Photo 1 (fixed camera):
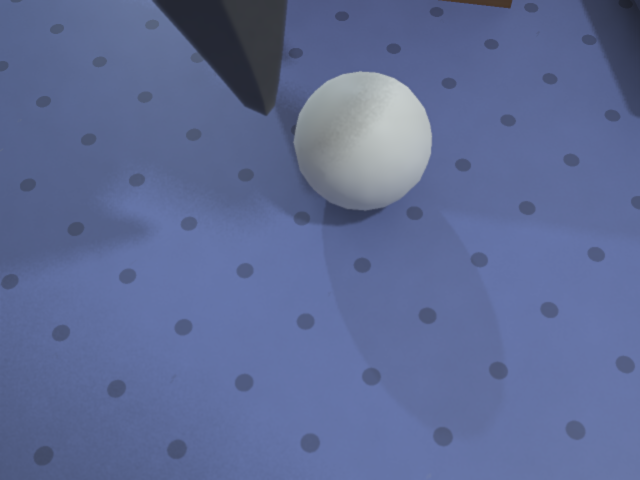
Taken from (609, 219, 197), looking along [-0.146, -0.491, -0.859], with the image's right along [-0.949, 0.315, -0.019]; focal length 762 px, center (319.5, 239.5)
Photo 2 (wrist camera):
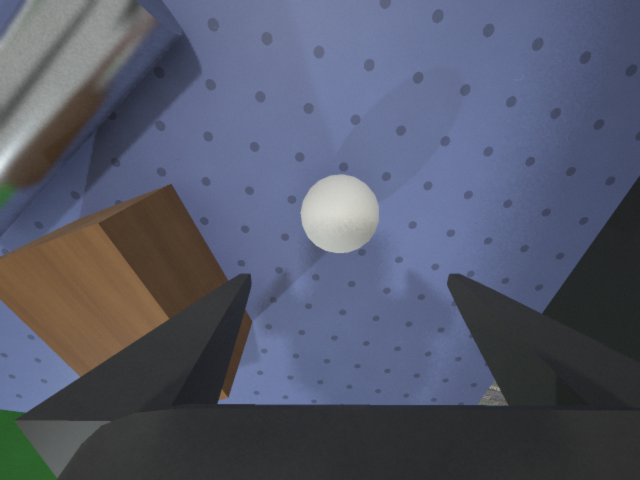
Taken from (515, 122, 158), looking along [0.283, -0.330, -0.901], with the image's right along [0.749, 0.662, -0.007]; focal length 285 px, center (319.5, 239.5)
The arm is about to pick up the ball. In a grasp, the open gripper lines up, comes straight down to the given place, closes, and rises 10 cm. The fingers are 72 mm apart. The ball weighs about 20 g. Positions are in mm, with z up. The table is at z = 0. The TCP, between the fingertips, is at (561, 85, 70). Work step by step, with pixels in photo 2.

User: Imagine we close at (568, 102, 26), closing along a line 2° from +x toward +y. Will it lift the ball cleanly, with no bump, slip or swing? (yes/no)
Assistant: Open fingertips: (318, 167) and (424, 255)
Their height above the table: 26 mm
Way in: clear.
The fingers overlap it by 11 mm from their tips.
They meet a corner or a slope.
That's too steep for friction to hold.
Answer: no
